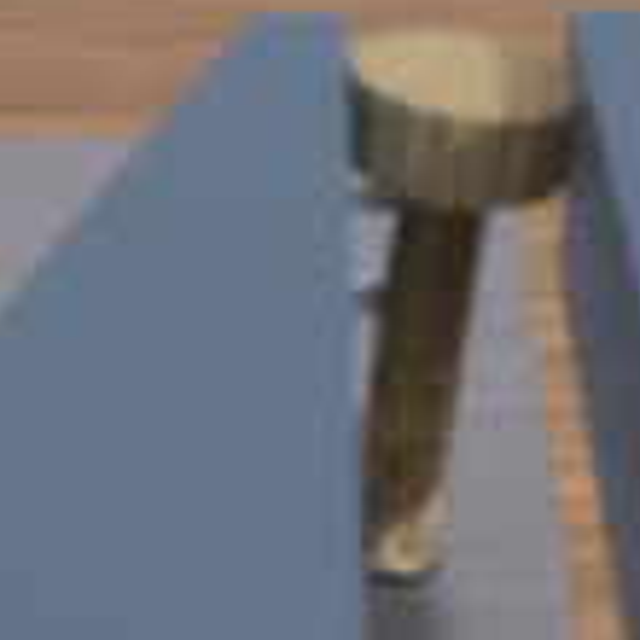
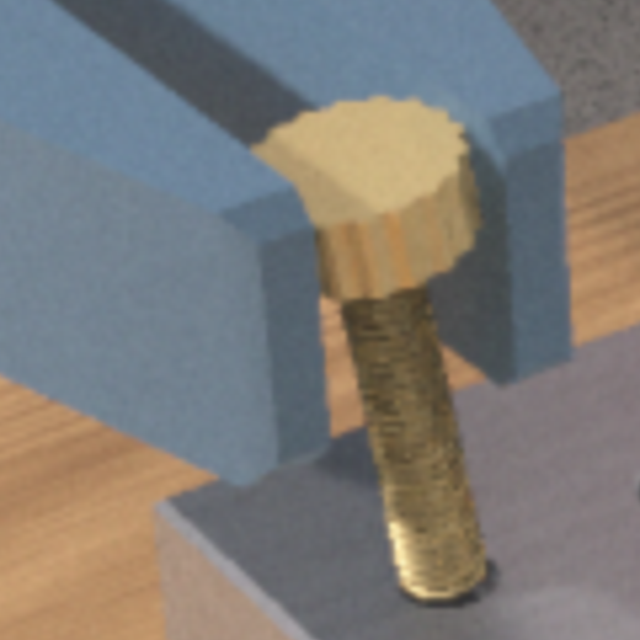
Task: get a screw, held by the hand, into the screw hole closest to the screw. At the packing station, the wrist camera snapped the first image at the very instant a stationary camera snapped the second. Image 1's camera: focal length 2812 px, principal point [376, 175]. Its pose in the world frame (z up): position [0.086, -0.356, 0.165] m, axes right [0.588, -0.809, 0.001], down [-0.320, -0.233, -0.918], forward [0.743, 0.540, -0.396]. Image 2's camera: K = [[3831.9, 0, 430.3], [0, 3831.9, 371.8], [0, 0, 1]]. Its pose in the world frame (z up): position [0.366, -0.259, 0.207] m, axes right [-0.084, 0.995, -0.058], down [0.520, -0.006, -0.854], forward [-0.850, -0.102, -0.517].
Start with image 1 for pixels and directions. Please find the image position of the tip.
[386, 549]
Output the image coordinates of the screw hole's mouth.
[384, 556]
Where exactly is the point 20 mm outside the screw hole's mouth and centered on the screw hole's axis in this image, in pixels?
[385, 214]
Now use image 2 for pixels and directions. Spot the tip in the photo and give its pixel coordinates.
[445, 571]
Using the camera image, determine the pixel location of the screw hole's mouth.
[447, 578]
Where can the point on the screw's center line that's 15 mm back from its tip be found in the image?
[396, 354]
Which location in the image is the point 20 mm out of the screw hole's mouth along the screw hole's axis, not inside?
[426, 265]
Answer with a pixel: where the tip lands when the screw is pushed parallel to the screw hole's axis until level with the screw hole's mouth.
[445, 578]
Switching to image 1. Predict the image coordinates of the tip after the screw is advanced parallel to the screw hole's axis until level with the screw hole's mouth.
[386, 557]
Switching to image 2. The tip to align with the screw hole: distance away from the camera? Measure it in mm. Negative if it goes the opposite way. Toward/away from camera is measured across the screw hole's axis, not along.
0.0
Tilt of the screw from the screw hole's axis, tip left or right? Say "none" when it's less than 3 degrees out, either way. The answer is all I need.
Right
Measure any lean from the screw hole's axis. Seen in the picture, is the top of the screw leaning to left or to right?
left
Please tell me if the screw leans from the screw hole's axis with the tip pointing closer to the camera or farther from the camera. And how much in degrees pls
4 degrees farther
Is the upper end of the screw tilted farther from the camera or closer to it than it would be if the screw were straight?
closer
